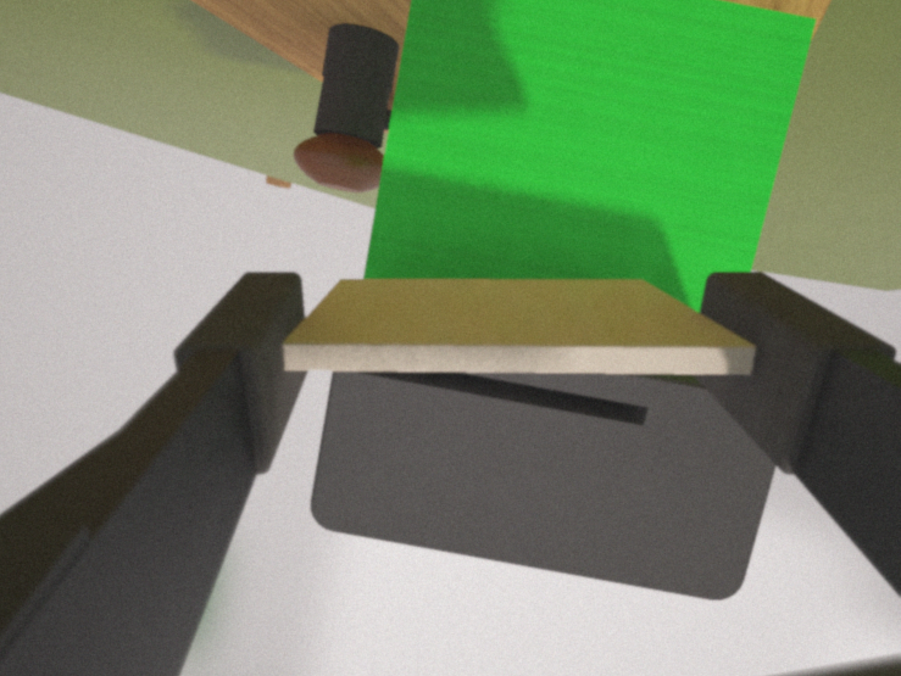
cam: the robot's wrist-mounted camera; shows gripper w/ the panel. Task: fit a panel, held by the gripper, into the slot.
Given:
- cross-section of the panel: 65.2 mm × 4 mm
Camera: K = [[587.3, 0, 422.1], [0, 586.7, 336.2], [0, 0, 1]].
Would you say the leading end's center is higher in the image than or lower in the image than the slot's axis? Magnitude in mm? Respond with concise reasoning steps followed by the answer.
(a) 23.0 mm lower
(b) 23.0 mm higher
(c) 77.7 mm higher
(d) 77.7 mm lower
Leading end at (489, 288), slot at (503, 390)
Gap along the axis ≈ 1.3 mm
Pushed straight in, it lands at (489, 287)
Its miss has a component of 102.4 px up in the image
Scale that way ≈ 4.45 px/mm
Offset = 102.4 / 4.45 = 23.0 mm
Final answer: b

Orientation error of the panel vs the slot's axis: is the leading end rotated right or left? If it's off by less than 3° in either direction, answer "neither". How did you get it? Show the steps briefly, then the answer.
Leading end at (489, 288)
30 mm back along its center line: (502, 324)
If it were straight, that would be at (508, 296)
The difference has a component of 4.7 px left
At about 5.96 px/mm, that's 4.7 / 5.96 = 0.8 mm
Its back end leans asin(0.8 / 30) = 2° that way, so its leading end points right
Final answer: neither

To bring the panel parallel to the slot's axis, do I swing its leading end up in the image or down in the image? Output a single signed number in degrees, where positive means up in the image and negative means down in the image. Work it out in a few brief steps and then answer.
Leading end at (489, 288)
30 mm back along its center line: (502, 324)
If it were straight, that would be at (508, 296)
The difference has a component of 27.7 px down in the image
At about 5.93 px/mm, that's 27.7 / 5.93 = 4.7 mm
Its back end leans asin(4.7 / 30) = 9° that way, so its leading end points up in the image
Final answer: -9

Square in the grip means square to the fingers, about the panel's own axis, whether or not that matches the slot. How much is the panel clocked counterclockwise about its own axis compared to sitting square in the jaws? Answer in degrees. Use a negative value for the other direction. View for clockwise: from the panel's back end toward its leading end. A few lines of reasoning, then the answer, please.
Across its leading end, its midline runs from (341, 287) to (641, 288)
Square in the fingers, that would run from (341, 287) to (641, 289)
So it's rolled about 0°
Final answer: 0

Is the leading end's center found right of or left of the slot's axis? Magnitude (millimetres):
3.6 mm left

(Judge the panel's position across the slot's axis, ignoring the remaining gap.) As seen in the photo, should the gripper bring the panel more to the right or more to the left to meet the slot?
It should bring it more to the right.

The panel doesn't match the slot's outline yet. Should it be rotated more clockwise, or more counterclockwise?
It should be rotated more clockwise.

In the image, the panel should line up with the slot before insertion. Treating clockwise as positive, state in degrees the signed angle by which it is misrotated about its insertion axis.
-11°

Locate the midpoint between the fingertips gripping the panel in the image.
(501, 323)

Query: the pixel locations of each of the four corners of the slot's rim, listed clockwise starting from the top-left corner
(362, 354), (648, 407), (643, 425), (358, 373)

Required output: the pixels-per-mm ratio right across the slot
4.4

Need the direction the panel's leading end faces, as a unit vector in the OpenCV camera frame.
[0.04, -0.28, 0.96]
